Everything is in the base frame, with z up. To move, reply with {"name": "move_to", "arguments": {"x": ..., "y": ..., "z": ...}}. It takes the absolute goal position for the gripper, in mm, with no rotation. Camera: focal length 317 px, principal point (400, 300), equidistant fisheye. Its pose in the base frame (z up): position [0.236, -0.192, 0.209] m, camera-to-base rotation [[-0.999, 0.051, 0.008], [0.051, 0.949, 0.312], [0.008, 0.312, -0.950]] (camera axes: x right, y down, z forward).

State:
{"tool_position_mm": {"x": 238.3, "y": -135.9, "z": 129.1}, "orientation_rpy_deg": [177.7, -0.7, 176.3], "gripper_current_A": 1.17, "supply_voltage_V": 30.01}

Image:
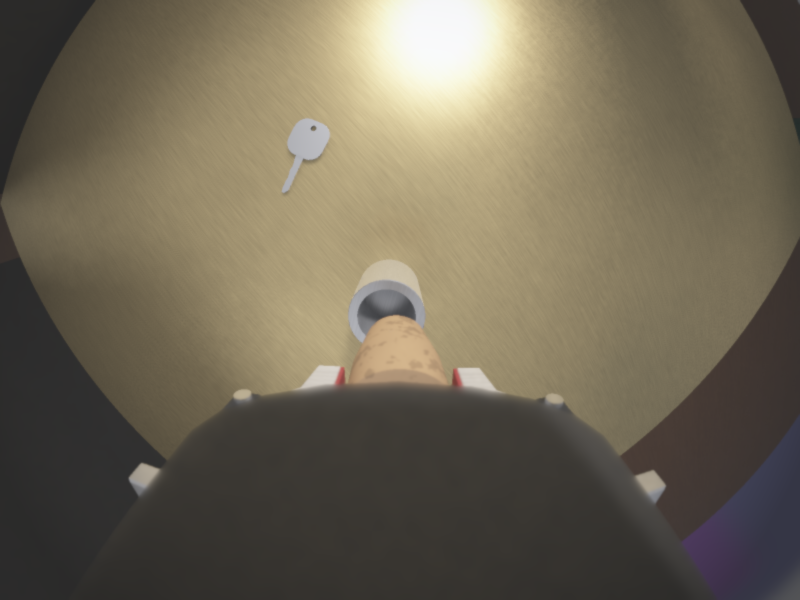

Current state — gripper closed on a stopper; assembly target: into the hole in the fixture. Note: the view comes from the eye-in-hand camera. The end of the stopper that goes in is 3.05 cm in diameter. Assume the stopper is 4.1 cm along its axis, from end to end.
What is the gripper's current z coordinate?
129.1
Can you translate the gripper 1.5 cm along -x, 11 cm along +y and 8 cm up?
{"name": "move_to", "arguments": {"x": 223.3, "y": -25.9, "z": 209.1}}
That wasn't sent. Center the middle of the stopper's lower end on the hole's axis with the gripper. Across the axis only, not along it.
{"name": "move_to", "arguments": {"x": 243.8, "y": -130.1, "z": 129.1}}
